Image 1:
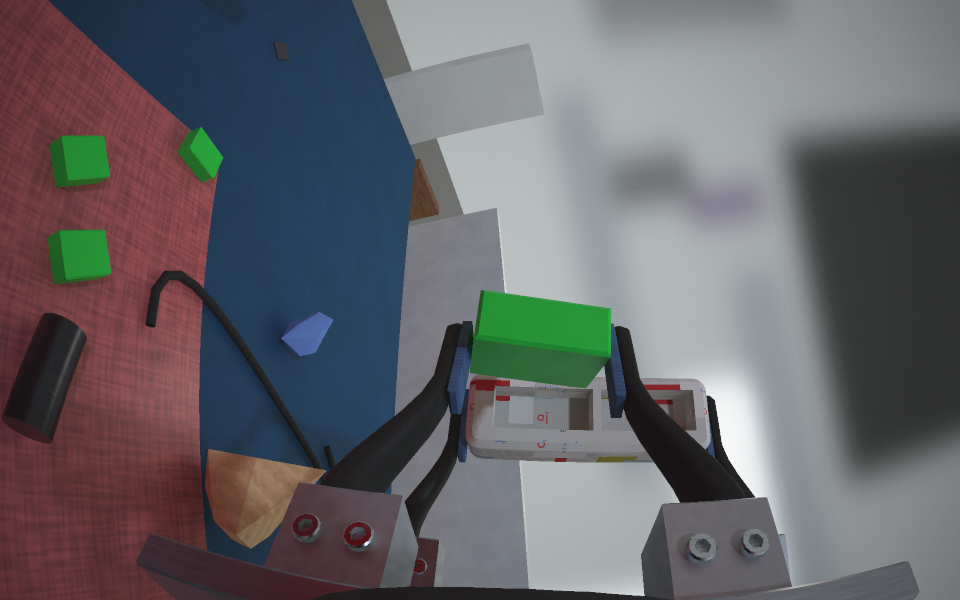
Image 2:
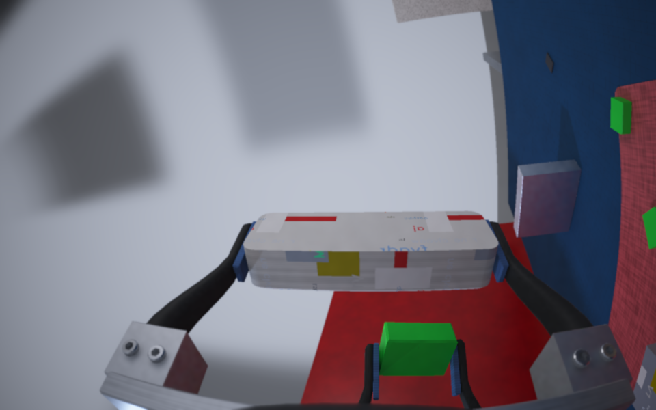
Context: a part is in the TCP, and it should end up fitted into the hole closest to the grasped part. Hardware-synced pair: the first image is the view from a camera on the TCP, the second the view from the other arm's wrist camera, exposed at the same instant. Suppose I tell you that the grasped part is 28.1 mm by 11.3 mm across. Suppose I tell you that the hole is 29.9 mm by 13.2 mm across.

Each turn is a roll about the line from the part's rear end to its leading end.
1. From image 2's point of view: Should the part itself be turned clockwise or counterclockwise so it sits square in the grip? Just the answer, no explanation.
clockwise
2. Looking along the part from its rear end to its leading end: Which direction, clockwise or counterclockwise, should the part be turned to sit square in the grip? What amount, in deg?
counterclockwise, 3 degrees
